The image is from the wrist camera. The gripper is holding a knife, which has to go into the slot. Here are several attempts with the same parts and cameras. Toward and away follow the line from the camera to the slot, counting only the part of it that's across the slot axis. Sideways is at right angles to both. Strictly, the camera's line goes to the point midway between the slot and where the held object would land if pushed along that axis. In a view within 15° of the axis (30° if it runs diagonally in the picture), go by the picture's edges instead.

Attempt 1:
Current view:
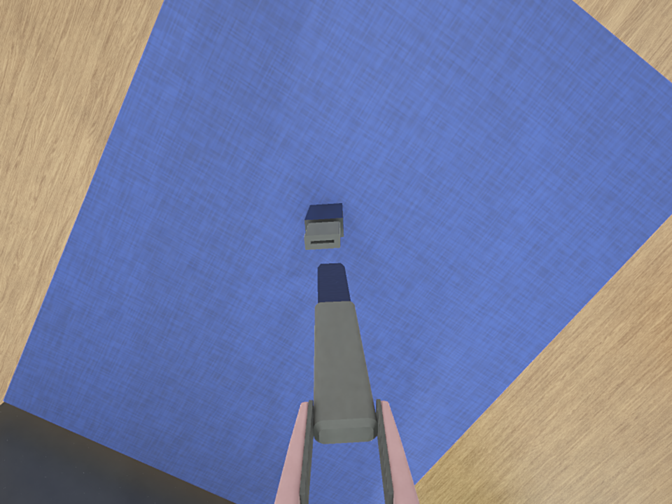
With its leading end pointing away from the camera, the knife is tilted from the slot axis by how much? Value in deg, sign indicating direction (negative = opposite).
-2
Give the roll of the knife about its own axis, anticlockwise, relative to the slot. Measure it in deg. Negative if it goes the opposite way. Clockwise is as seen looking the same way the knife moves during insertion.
-2
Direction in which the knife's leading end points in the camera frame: [-0.05, -0.36, 0.93]

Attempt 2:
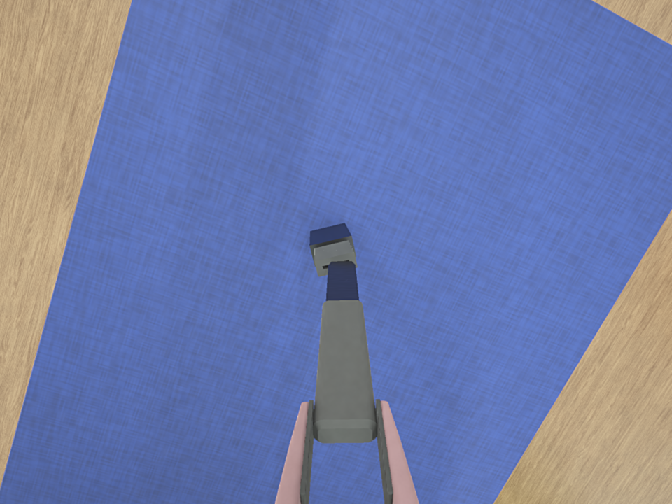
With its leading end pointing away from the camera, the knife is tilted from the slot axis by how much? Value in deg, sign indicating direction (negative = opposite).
-7
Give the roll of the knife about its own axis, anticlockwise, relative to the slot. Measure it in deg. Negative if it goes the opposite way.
-11
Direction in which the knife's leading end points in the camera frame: [0.01, -0.37, 0.93]

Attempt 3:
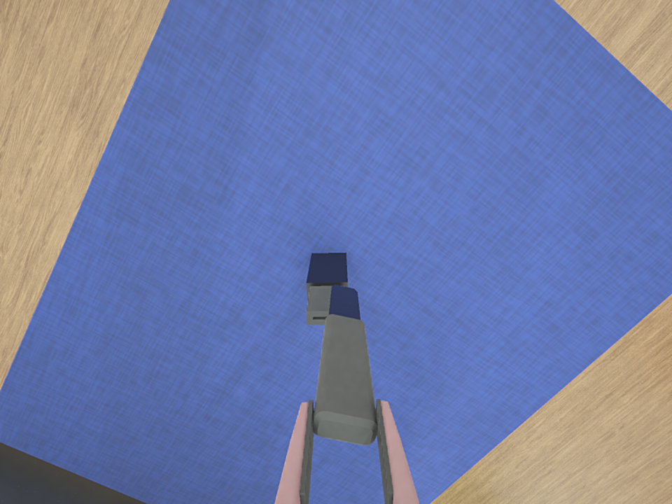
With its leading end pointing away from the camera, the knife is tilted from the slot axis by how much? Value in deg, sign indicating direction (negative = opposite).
8
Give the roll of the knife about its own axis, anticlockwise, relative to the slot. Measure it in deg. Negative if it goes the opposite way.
-13
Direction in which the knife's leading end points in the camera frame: [0.02, -0.24, 0.97]

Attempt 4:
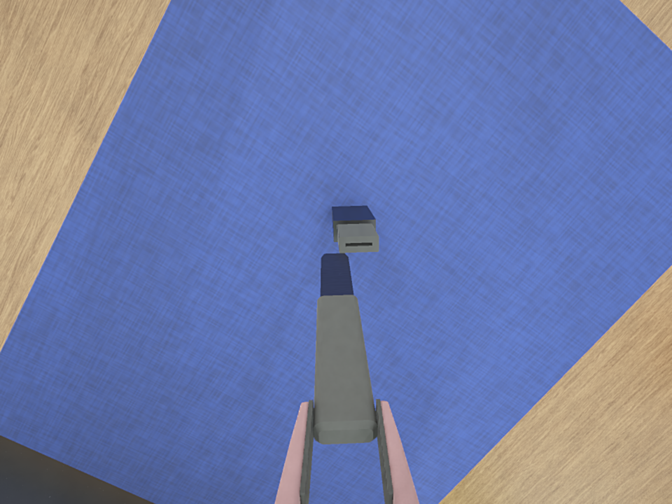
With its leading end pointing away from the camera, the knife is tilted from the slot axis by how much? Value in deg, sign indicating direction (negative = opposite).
-7
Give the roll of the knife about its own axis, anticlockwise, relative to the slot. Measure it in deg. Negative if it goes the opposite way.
0
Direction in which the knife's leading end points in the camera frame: [-0.03, -0.41, 0.91]

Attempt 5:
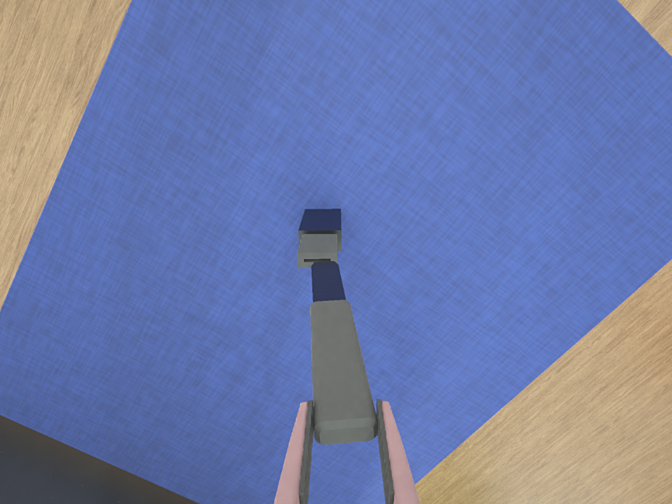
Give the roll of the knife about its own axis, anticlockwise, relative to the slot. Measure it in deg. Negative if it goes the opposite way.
1
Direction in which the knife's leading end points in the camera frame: [-0.08, -0.37, 0.93]

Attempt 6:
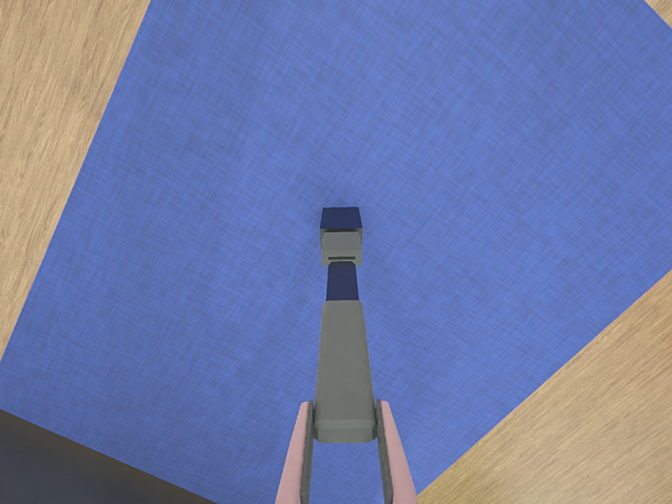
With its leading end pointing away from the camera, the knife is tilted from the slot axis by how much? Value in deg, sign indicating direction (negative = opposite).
0
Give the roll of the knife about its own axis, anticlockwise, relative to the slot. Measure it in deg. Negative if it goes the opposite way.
0
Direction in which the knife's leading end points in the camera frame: [0.01, -0.37, 0.93]

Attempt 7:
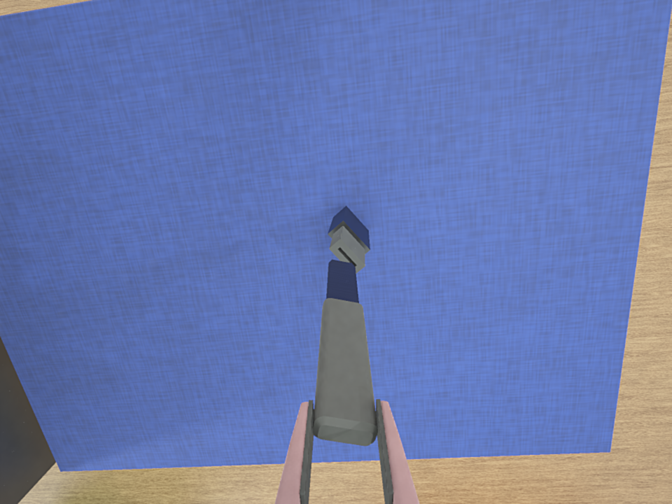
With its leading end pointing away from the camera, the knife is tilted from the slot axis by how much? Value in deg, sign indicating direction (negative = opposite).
-3
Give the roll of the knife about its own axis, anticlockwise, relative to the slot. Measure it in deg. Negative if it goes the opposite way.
36
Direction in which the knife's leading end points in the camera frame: [0.01, -0.37, 0.93]

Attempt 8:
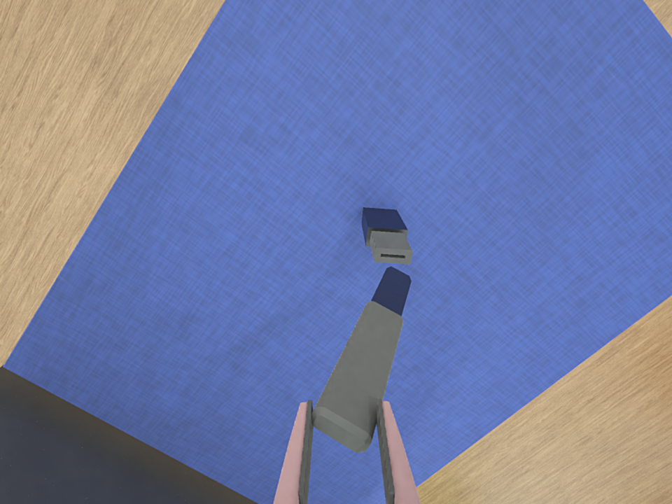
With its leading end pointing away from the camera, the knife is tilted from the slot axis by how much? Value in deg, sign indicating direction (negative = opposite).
8
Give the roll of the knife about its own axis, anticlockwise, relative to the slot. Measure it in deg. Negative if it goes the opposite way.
-19
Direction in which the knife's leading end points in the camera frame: [0.30, -0.32, 0.90]
